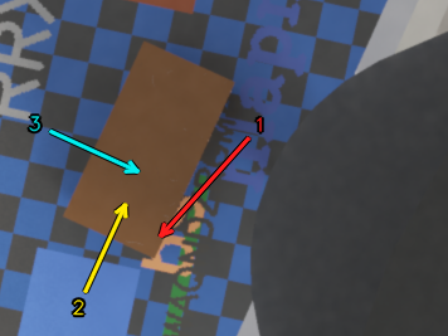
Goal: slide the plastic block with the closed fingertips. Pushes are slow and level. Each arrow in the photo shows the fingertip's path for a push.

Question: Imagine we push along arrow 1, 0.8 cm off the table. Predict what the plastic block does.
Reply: It slides, and turns clockwise by about 10° (seen from above).
